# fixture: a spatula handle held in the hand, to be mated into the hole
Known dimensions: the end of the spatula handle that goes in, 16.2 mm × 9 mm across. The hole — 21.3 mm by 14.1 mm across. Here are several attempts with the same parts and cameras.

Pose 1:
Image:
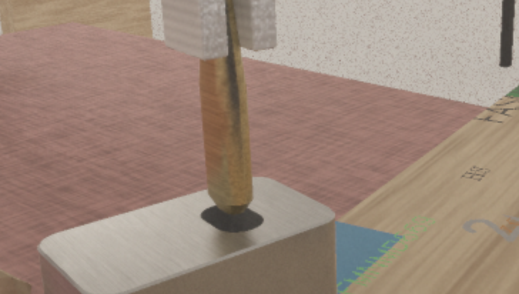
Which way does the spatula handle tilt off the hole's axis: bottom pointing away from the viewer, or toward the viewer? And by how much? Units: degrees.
0.0 degrees
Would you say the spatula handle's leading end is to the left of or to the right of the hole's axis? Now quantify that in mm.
0 mm
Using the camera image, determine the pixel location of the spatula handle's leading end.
[231, 208]
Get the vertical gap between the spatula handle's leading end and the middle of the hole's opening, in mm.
3 mm

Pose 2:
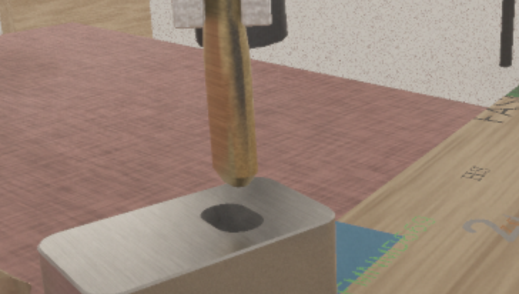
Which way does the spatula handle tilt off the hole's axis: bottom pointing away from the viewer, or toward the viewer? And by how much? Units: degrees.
Toward, 0.1 degrees
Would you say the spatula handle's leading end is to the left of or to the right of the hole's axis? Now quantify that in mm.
Right, 2 mm
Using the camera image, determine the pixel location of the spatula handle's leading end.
[236, 181]
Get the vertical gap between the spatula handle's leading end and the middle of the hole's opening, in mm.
10 mm

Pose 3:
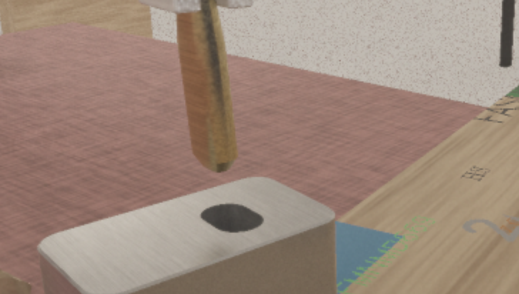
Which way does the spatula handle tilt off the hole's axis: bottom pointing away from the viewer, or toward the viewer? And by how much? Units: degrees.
Away, 2.1 degrees
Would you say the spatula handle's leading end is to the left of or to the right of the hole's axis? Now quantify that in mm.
Left, 3 mm
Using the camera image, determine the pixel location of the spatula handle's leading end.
[216, 166]
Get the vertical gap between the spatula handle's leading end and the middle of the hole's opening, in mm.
14 mm
